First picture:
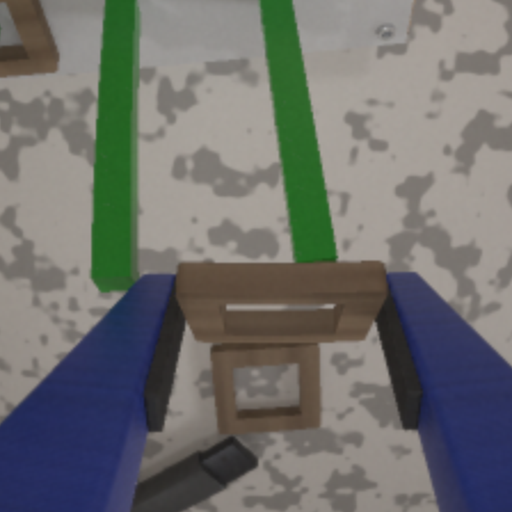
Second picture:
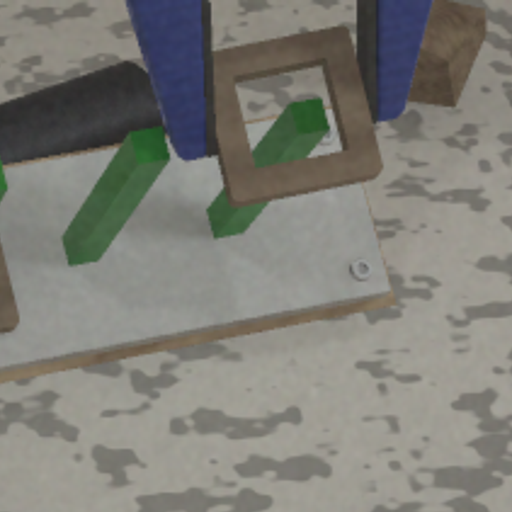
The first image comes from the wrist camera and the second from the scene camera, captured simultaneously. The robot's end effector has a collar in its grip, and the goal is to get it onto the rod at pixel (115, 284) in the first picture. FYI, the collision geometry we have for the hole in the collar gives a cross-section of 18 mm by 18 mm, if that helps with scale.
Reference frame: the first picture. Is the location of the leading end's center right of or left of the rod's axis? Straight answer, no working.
Right

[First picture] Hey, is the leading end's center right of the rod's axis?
Yes

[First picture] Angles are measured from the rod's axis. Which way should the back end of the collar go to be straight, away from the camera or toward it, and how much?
Toward the camera, 2 degrees.

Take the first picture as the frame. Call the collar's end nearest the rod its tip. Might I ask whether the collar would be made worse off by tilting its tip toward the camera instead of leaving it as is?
Yes

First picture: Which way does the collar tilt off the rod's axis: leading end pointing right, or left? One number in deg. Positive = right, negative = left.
+6

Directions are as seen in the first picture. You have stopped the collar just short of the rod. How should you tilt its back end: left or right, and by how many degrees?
Right, 6°
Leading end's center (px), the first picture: (280, 293)
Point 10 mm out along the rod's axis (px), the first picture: (116, 344)
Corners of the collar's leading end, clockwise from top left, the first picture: (175, 260), (386, 259), (362, 316), (197, 317)
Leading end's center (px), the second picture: (286, 120)
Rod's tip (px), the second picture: (150, 145)
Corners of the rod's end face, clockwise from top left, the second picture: (129, 132), (162, 126), (170, 158), (138, 164)
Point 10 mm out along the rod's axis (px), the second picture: (163, 126)
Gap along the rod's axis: 3.4 mm
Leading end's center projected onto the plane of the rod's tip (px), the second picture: (281, 127)
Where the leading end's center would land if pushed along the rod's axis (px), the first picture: (278, 273)
